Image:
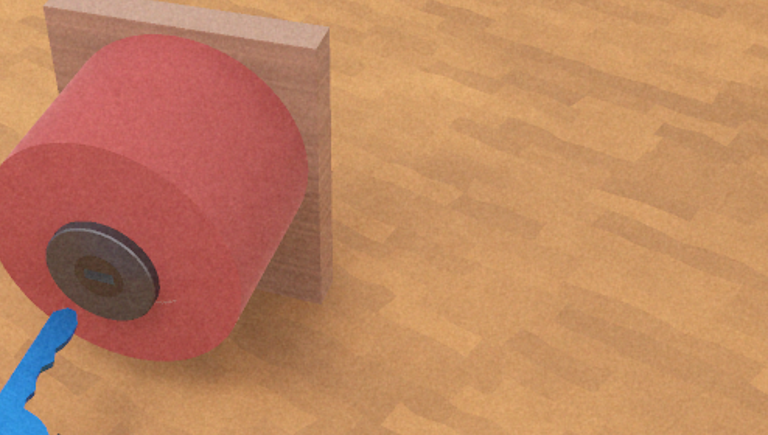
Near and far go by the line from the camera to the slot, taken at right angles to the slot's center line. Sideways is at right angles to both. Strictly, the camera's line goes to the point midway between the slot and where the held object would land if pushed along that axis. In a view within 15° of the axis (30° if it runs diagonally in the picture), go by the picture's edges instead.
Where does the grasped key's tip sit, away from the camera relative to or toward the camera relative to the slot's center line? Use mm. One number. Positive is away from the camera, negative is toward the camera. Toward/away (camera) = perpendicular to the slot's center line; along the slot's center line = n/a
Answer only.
3
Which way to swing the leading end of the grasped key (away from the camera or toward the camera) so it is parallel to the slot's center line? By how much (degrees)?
1° toward
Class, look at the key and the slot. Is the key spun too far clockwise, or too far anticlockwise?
clockwise
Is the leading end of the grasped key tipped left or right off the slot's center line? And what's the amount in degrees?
1° left
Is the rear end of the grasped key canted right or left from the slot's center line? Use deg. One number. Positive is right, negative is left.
1
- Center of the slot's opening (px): (98, 276)
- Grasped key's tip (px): (71, 312)
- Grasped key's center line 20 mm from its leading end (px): (32, 373)
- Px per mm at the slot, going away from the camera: 2.6
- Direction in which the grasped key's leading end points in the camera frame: [0.40, -0.62, 0.68]
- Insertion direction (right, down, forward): [0.42, -0.61, 0.67]
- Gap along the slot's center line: 11 mm
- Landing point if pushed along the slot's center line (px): (92, 282)
